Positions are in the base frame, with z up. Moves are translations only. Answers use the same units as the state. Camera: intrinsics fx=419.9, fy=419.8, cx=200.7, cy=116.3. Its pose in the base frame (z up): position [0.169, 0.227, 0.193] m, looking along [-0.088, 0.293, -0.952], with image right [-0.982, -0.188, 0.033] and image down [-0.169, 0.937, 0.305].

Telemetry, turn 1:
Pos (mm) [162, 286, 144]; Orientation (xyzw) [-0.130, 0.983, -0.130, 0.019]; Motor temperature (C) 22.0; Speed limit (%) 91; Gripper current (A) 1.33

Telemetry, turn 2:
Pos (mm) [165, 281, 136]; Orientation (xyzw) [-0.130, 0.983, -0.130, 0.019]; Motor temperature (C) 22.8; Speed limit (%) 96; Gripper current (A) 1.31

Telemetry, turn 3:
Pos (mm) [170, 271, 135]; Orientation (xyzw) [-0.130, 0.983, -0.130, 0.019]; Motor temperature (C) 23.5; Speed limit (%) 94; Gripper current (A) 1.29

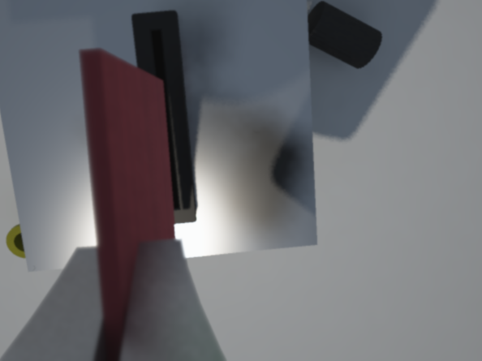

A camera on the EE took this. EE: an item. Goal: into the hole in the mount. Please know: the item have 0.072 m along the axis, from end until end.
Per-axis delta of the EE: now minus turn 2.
[5, -10, -1]
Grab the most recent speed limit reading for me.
94%
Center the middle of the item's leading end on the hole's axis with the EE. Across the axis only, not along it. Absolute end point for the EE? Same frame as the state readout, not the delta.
[174, 257, 133]
